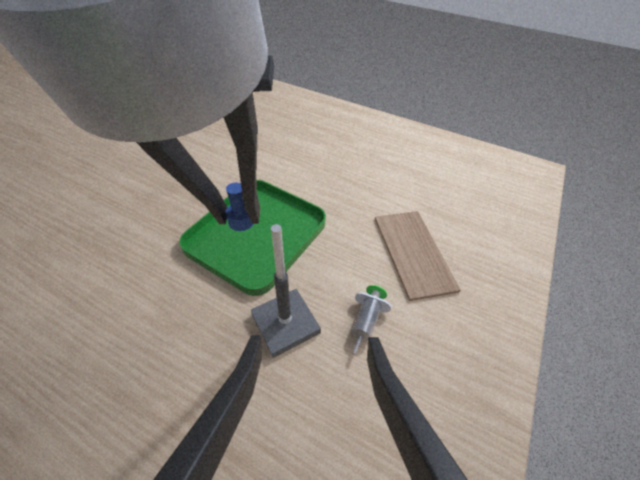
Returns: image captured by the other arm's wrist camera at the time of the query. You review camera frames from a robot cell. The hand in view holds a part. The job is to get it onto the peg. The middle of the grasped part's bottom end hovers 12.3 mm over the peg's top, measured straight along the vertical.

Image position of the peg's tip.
(276, 228)
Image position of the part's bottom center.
(241, 222)
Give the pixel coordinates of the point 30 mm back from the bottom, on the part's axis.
(235, 190)
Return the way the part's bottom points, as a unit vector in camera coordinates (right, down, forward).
[-0.03, 0.68, 0.73]
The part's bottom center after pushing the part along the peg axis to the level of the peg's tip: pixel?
(243, 233)
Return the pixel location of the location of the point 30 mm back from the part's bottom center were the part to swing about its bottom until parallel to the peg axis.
(235, 191)
